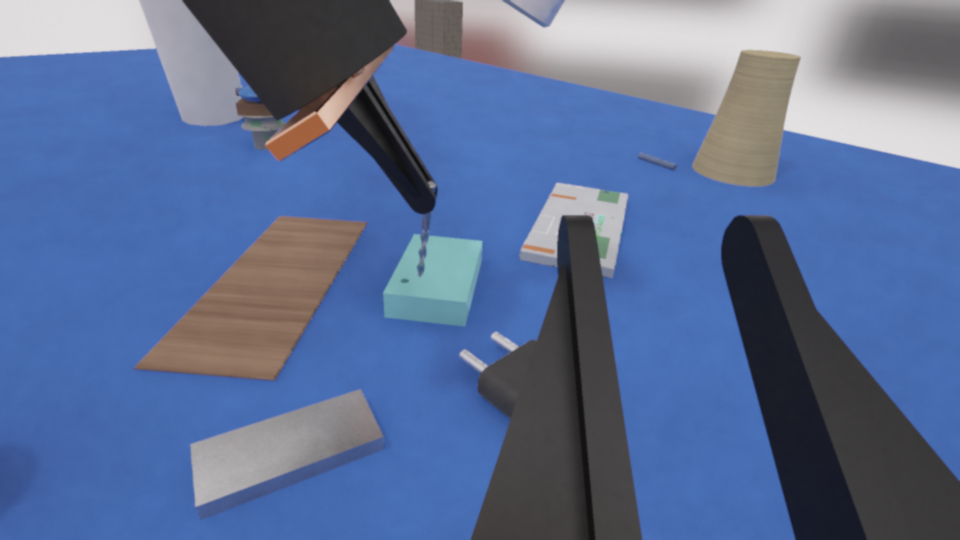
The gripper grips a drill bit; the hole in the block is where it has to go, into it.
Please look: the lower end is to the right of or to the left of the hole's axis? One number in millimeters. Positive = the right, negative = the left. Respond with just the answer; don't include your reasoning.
+7.3
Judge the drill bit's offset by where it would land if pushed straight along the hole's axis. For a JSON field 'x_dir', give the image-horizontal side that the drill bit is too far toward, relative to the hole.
right
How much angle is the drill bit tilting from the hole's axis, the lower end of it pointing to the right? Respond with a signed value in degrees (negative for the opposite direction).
-5.3
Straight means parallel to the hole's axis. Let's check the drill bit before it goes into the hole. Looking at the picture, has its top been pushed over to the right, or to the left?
Right
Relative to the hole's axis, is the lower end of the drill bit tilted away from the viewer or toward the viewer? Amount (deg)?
14.3° away
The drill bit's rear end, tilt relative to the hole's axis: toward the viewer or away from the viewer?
toward
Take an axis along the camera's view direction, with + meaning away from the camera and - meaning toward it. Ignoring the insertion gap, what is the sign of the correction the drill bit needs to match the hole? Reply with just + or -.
+
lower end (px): [419, 274]
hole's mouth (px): [404, 280]
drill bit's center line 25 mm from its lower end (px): [424, 234]
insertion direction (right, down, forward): [-0.05, 0.86, 0.52]
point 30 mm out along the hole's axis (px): [402, 226]
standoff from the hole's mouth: 10.2 mm
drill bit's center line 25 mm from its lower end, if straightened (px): [418, 226]
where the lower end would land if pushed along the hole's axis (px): [420, 292]
